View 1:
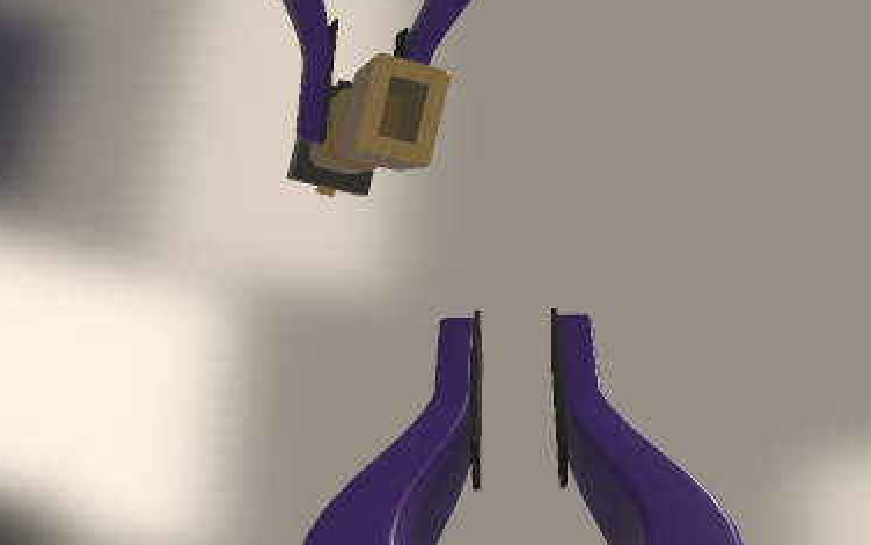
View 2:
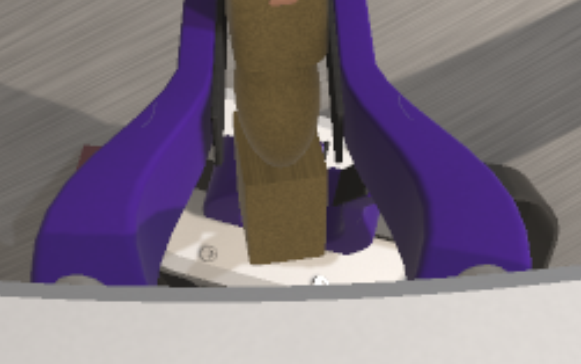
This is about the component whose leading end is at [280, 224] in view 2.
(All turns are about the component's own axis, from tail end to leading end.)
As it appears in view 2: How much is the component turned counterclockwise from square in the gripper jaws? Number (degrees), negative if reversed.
8.0

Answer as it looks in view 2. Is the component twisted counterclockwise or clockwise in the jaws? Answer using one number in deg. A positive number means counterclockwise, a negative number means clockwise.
8.0

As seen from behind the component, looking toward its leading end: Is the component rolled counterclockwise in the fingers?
yes

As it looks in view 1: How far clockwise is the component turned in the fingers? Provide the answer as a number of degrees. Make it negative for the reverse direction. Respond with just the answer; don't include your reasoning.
8.0
